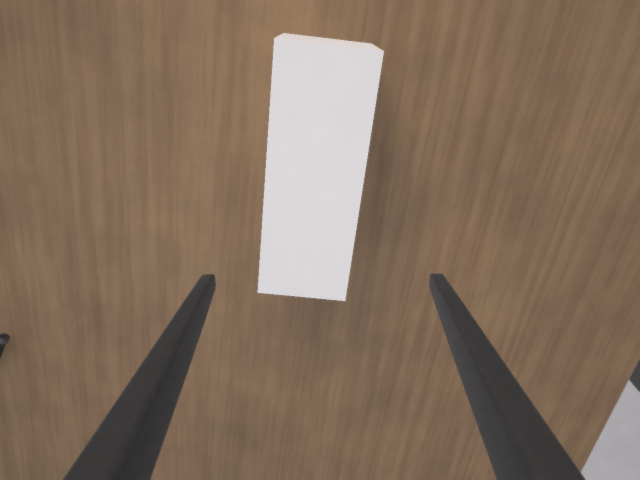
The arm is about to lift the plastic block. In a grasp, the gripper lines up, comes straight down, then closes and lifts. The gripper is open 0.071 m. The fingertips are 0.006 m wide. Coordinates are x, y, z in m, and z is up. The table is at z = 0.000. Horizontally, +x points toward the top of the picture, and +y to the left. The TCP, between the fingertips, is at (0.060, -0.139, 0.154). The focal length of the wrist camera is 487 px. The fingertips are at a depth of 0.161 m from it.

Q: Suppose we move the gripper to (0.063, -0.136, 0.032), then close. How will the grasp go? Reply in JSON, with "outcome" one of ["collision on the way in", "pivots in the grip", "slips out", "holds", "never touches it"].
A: {"outcome": "holds"}
